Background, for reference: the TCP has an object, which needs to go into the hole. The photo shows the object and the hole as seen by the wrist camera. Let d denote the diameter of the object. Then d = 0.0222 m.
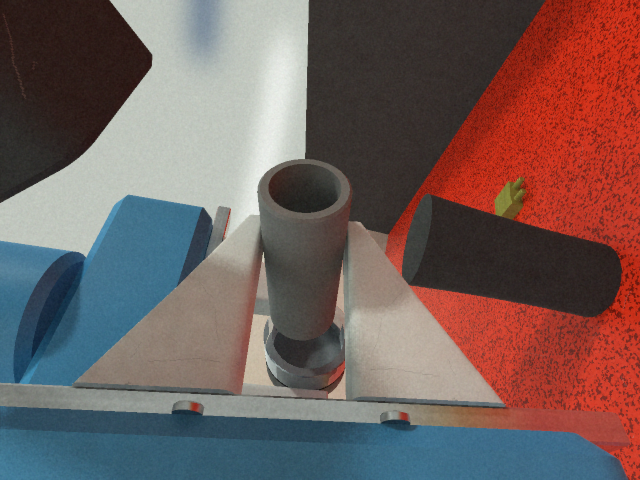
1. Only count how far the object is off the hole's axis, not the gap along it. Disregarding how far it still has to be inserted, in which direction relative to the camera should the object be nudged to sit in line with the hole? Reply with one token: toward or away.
toward
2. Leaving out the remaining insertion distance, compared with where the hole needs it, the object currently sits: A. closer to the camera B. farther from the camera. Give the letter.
B
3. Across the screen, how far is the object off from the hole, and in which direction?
2.6 mm to the left
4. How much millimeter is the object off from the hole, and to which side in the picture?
2.6 mm to the left
